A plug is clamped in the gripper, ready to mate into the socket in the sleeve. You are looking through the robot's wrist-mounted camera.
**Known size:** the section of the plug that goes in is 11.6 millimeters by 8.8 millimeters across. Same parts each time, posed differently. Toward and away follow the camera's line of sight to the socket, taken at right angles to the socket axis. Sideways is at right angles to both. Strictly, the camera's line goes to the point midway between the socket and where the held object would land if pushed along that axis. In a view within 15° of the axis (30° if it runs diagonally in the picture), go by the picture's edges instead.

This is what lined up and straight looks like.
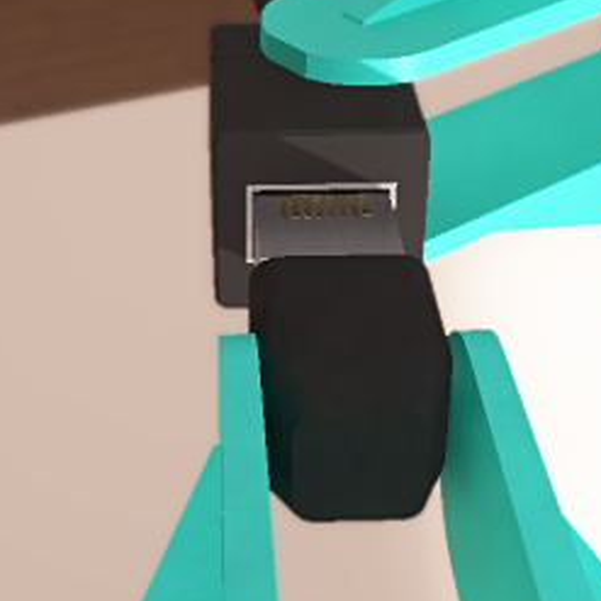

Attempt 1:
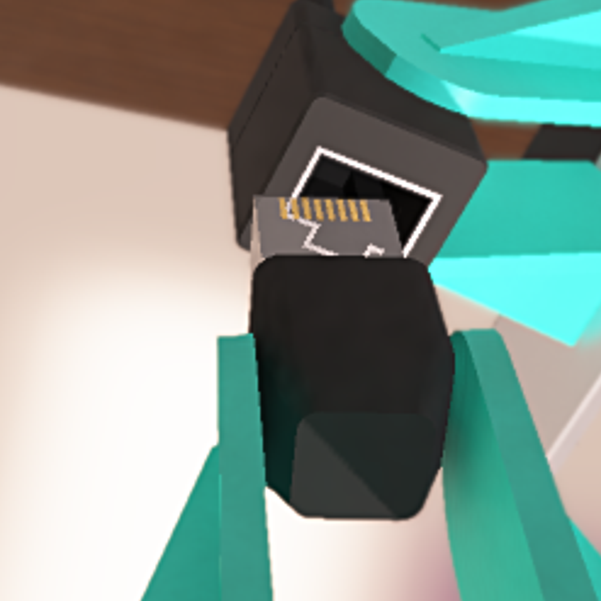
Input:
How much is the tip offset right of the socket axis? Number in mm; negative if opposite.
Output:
-4
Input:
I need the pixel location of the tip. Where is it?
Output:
[318, 230]
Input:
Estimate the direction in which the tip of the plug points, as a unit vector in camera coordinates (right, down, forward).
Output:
[-0.04, -0.45, 0.89]

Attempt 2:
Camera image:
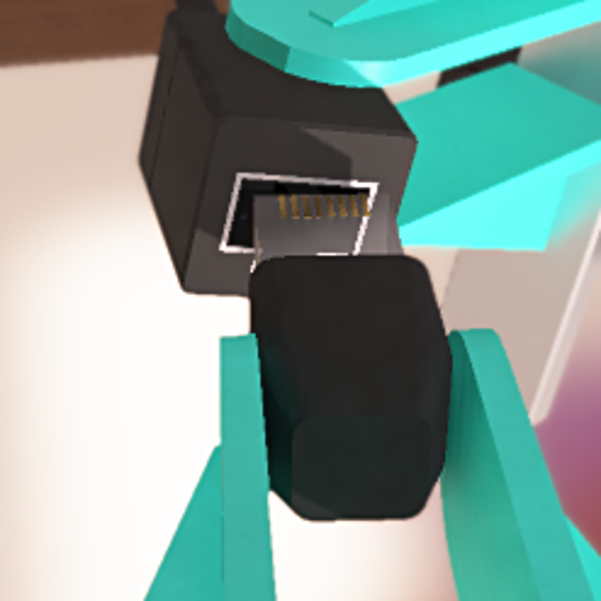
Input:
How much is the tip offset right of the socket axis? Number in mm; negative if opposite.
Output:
1
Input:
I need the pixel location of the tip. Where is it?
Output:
[320, 226]
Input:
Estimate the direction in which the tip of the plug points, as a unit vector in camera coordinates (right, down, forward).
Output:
[-0.04, -0.46, 0.89]

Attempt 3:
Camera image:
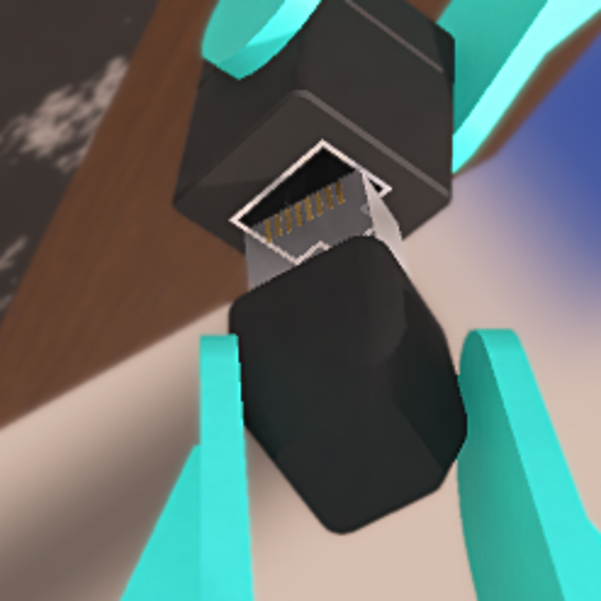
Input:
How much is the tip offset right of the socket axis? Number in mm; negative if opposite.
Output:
1
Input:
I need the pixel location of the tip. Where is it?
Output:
[320, 226]
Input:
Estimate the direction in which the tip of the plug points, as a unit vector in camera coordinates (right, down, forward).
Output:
[-0.04, -0.46, 0.89]

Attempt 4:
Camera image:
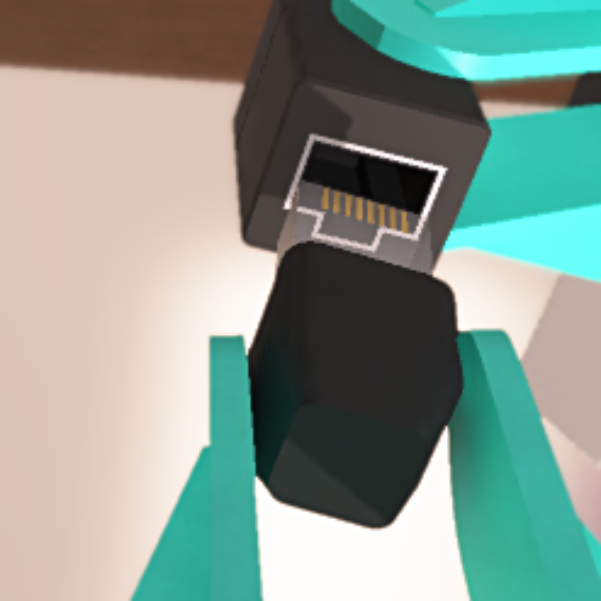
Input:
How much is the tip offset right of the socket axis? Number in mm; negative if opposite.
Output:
-2
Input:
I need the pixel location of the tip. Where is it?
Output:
[352, 228]
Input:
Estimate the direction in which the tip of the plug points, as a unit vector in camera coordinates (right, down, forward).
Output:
[0.08, -0.45, 0.89]

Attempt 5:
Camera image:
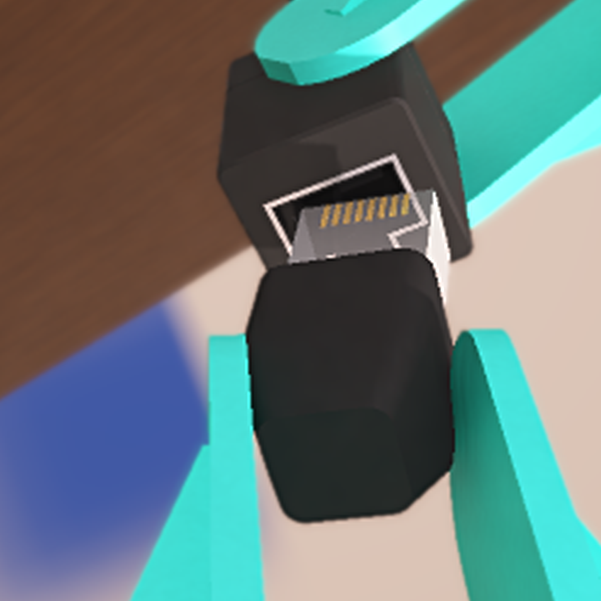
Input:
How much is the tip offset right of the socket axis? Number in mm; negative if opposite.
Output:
3
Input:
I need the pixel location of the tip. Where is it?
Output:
[376, 230]
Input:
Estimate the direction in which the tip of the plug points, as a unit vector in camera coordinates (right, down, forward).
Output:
[0.17, -0.45, 0.88]

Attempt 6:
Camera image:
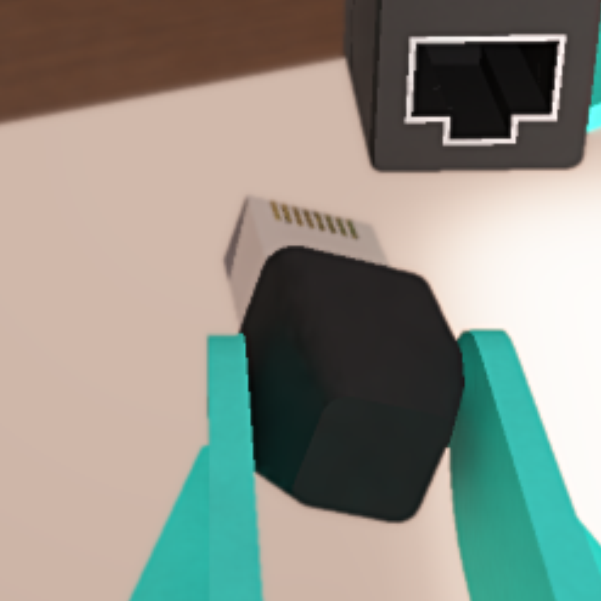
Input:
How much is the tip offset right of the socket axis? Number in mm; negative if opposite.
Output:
-19
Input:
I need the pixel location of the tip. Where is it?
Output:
[297, 240]
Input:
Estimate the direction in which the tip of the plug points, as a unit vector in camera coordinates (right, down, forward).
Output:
[-0.12, -0.40, 0.91]

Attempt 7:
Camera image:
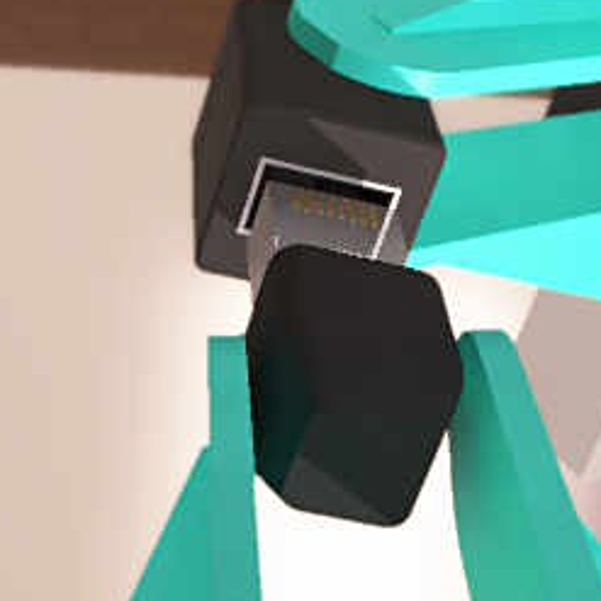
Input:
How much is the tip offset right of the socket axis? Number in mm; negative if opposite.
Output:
0
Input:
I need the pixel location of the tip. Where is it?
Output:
[320, 225]
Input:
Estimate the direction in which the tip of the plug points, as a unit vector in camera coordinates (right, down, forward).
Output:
[-0.04, -0.47, 0.88]
